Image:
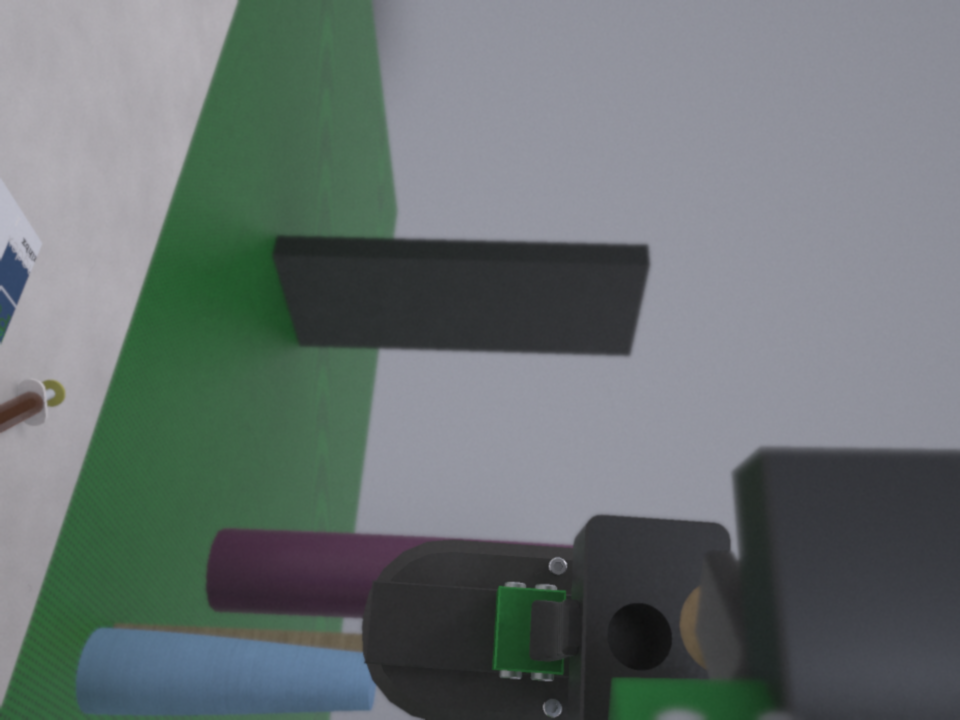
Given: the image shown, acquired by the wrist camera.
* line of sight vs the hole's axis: 11°

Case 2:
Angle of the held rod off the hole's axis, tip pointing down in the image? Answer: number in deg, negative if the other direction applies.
+1
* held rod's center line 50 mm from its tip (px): (865, 592)

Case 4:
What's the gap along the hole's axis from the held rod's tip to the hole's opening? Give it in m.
Hard to tell when looking along the axis: roughly 0.0460 to 0.0670 m. A look from the side would settle it.

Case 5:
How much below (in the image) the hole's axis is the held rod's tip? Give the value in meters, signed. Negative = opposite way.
+0.0010
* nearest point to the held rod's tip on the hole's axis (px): (721, 619)
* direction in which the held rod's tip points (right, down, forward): [0.00, 0.34, 0.94]
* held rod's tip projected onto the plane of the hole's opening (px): (643, 641)
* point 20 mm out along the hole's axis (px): (658, 632)
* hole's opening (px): (639, 636)

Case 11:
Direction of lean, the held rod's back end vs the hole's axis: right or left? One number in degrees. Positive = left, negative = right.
+1
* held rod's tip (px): (727, 627)
